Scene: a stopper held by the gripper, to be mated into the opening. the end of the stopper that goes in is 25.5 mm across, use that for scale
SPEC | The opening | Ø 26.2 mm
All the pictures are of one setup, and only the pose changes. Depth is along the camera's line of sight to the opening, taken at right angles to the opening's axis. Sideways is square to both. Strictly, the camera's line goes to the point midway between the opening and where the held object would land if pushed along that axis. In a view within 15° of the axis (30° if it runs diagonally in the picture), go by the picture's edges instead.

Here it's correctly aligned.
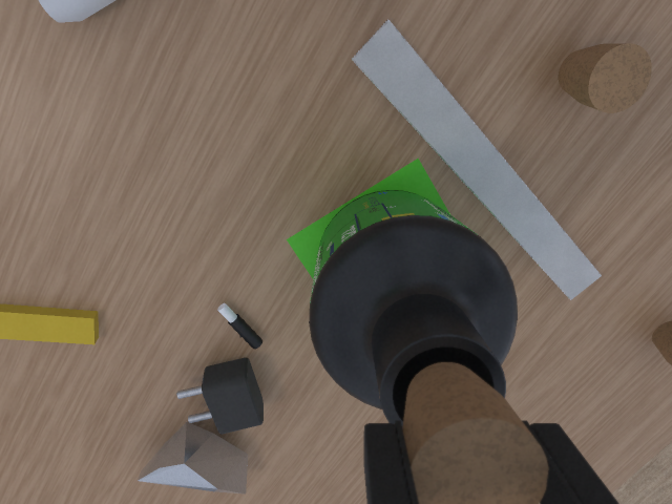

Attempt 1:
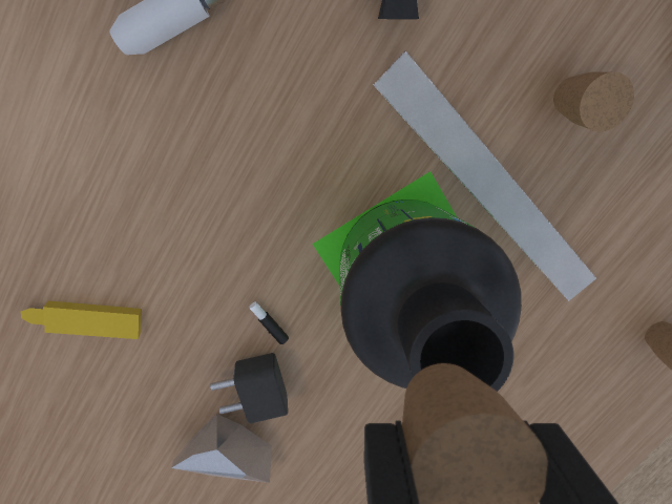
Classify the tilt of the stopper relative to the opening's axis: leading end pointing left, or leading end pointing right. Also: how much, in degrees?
Left, 1 degree
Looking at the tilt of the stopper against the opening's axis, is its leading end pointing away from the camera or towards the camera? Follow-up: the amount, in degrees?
Towards, 1 degree
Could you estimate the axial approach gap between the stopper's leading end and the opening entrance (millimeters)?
27.1 mm
